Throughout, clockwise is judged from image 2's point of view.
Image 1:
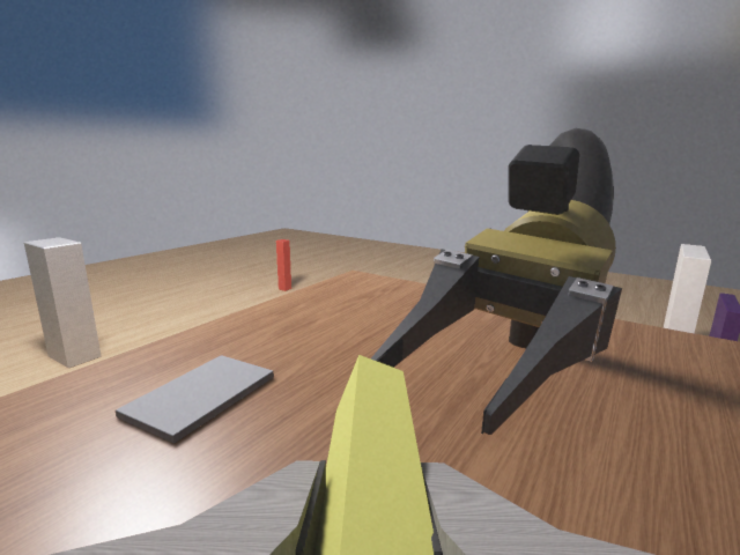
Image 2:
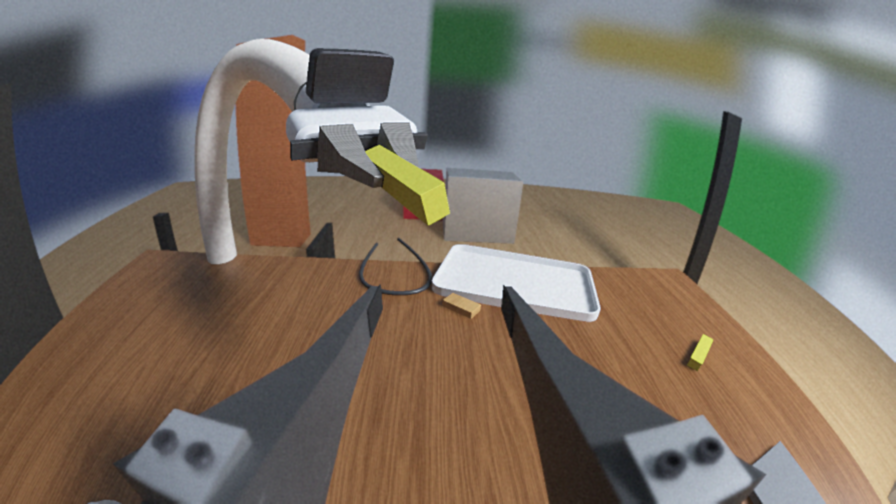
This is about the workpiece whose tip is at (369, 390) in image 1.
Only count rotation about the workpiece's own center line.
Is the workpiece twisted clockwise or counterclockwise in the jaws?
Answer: counterclockwise
